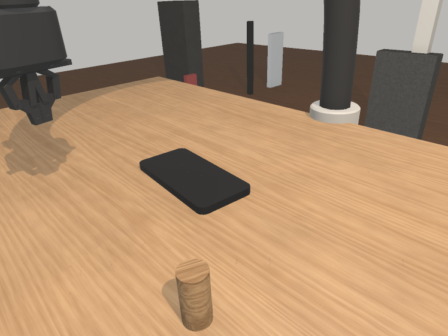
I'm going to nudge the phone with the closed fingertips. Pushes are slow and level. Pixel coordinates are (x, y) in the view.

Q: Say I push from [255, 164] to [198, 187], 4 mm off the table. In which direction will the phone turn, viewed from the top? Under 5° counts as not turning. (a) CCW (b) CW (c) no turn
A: b
